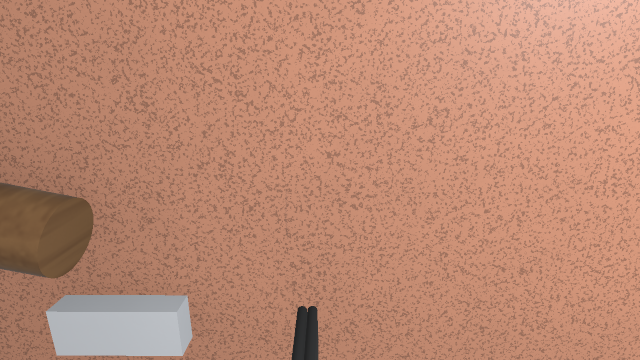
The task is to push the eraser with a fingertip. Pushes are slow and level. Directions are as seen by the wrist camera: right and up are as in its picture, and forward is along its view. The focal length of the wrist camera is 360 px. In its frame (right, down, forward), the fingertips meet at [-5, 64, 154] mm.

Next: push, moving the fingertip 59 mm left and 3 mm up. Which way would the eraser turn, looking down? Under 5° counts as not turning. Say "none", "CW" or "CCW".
none

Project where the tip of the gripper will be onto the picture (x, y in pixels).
[171, 321]

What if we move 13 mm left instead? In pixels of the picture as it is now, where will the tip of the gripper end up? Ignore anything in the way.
[278, 328]
